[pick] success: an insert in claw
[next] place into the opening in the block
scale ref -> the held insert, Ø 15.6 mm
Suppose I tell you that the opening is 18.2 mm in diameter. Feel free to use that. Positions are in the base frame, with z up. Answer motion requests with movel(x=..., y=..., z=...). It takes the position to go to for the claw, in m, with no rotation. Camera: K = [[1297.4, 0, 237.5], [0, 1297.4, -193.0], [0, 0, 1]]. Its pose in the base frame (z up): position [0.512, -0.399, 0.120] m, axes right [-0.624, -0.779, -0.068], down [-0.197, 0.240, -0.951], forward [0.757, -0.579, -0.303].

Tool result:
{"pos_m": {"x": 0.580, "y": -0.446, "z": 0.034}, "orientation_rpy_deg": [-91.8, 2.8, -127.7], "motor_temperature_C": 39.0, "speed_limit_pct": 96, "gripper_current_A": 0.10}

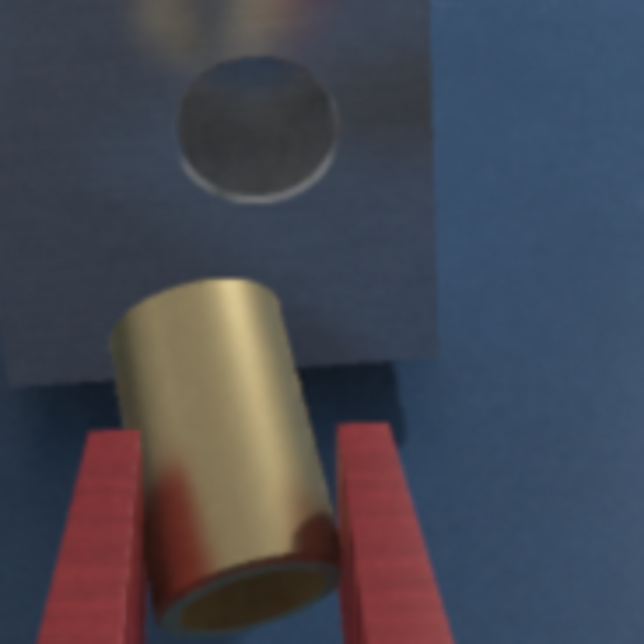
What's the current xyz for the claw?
{"x": 0.580, "y": -0.446, "z": 0.034}
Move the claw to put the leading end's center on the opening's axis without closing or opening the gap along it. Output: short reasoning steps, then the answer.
Now at {"x": 0.580, "y": -0.446, "z": 0.034}
Move by {"x": -0.004, "y": -0.005, "z": 0.000}
x: 0.580 - 0.004 = 0.576
y: -0.446 - 0.005 = -0.451
z: 0.034 + 0.000 = 0.034
=> movel(x=0.576, y=-0.451, z=0.034)
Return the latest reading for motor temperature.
39.0 C
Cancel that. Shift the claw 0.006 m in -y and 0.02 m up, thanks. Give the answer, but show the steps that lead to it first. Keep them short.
Now at {"x": 0.580, "y": -0.446, "z": 0.034}
Move by {"x": 0.000, "y": -0.006, "z": 0.020}
x: 0.580 + 0.000 = 0.580
y: -0.446 - 0.006 = -0.452
z: 0.034 + 0.020 = 0.054
=> movel(x=0.580, y=-0.452, z=0.054)
